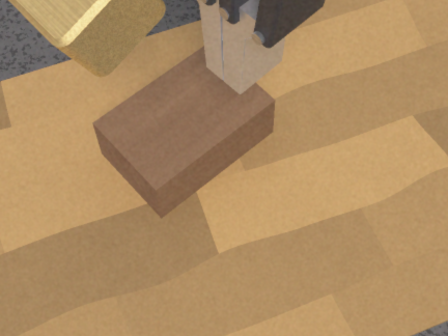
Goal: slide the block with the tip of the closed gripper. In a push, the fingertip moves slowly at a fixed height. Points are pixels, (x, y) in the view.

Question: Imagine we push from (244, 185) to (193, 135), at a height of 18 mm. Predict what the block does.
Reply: It slides along with almost no turn.
